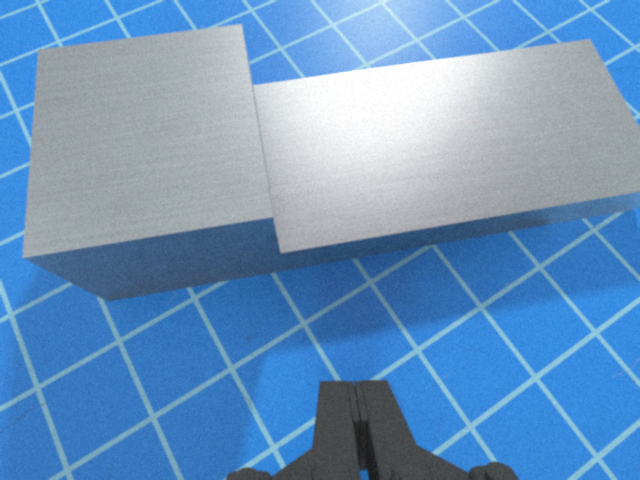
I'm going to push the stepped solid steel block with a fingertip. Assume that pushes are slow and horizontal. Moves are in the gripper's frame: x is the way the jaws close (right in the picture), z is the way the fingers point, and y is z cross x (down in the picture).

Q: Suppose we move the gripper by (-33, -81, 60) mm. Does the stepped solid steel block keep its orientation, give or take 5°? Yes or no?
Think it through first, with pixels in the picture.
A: The push goes from (353, 404) to (241, 88).
In the picture, it goes mostly up.
The center of mass is at (310, 158). Projected to the push's height, it's at (310, 166).
The push's line passes left of the center of mass.
Pushing up, left of the center of mass, turns it clockwise.
Answer: No
